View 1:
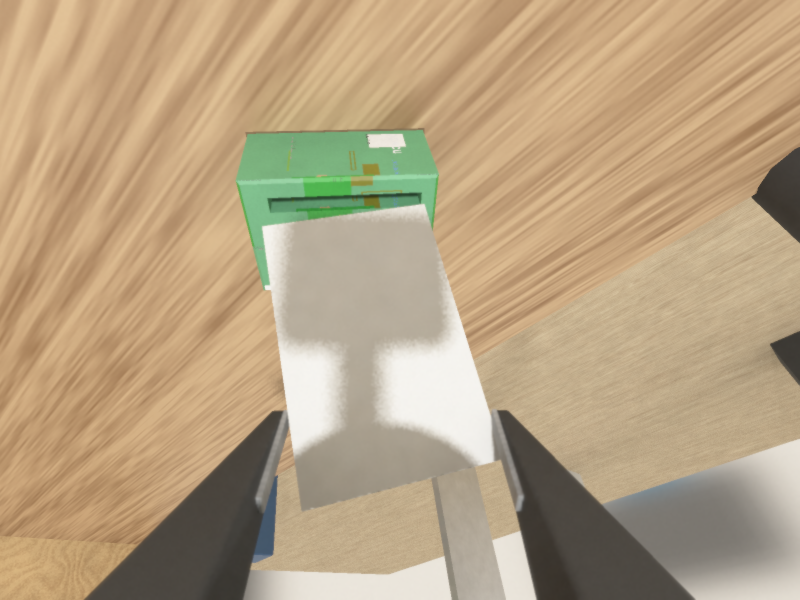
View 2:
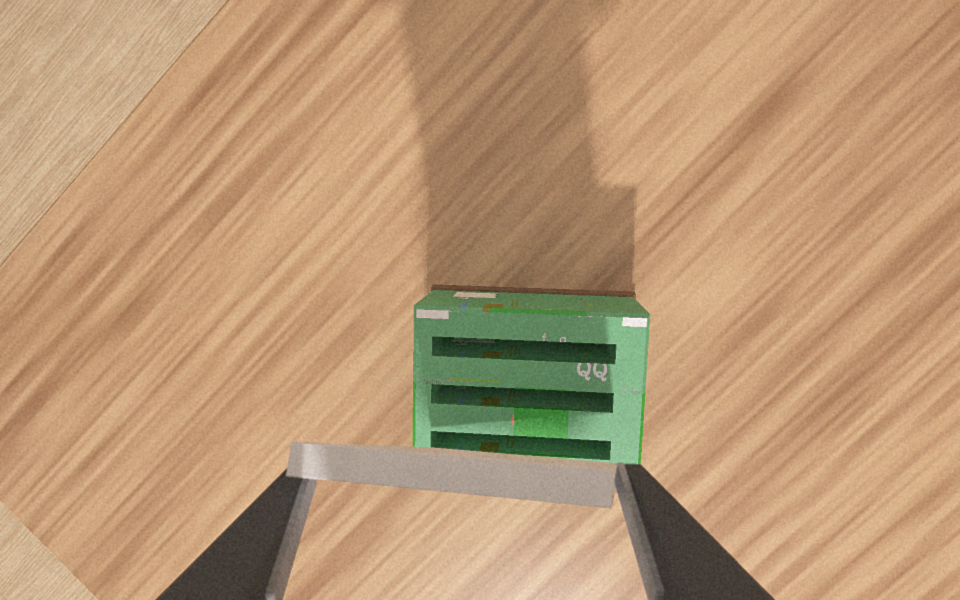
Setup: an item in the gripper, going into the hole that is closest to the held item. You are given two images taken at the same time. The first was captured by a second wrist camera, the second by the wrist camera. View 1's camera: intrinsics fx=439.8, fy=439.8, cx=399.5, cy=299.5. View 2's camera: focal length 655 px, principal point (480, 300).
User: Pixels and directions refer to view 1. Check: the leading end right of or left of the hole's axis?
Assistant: left
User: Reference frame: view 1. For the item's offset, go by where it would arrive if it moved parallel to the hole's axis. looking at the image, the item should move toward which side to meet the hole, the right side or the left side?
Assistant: the right side
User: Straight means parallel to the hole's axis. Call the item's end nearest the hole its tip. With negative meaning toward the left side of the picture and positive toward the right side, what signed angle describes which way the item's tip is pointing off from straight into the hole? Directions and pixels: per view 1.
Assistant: -7°
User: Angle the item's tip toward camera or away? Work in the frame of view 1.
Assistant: away
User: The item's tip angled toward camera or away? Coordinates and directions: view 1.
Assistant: toward
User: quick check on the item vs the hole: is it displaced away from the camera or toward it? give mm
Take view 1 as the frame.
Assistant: toward the camera, 1 mm
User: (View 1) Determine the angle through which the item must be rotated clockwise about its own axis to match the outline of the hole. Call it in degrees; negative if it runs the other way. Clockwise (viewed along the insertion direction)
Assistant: 0
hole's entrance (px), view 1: (346, 202)
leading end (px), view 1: (346, 219)
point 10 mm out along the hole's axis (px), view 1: (347, 216)
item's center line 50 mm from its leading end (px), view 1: (373, 339)
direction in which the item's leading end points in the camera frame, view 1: [-0.23, -0.90, 0.38]
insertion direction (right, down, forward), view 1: [-0.13, -0.70, 0.70]
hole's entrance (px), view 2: (519, 445)
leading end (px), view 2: (519, 465)
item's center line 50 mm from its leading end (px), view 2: (490, 468)
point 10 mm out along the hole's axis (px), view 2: (518, 456)
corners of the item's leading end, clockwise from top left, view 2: (429, 447), (617, 463), (616, 484), (427, 467)
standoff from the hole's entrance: 14 mm
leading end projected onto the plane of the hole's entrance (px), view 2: (521, 449)
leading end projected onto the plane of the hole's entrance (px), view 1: (344, 199)
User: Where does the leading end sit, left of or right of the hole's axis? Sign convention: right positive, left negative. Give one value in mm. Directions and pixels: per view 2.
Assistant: 1
